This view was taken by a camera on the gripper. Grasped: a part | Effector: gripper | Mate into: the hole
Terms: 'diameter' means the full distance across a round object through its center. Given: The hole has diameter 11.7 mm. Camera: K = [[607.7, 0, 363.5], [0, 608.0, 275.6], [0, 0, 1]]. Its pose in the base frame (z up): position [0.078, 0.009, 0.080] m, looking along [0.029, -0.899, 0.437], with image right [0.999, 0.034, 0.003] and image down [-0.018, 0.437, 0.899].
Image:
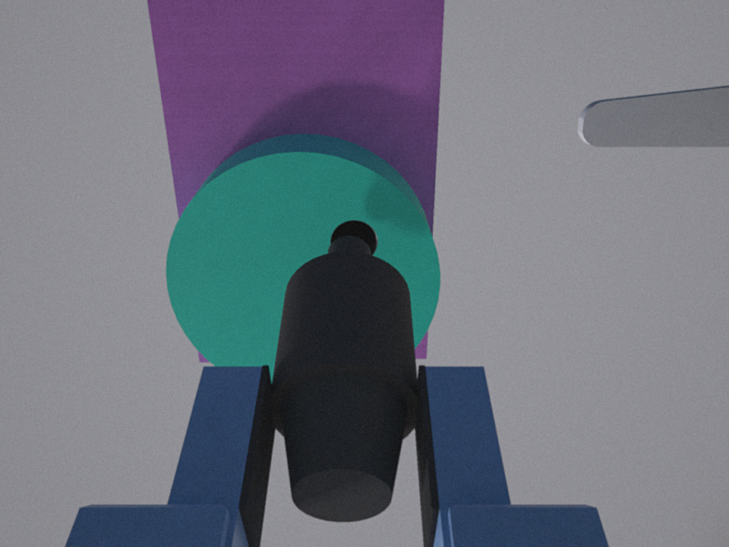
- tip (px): (349, 252)
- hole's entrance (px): (354, 242)
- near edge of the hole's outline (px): (353, 221)
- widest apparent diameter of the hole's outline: 45 px
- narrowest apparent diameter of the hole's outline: 41 px
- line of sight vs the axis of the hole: 23°
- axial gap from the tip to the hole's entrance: 12.7 mm
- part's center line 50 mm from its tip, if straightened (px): (349, 374)
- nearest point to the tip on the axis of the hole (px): (354, 262)
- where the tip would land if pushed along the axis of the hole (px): (349, 232)
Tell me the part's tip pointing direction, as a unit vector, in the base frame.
[0.03, -0.97, -0.25]
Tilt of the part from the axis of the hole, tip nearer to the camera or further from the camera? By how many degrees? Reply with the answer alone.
nearer, 14°
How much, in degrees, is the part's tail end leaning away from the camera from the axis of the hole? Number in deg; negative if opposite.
14
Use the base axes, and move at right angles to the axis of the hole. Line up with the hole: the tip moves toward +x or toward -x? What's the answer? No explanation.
+x
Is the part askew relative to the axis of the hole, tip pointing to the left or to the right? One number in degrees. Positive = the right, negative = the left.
1
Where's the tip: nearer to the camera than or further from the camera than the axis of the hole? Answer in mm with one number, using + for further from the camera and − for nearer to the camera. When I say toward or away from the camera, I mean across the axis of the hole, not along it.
-2.8
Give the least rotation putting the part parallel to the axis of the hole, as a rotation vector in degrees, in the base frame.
[-14, 0, -1]
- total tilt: 15°
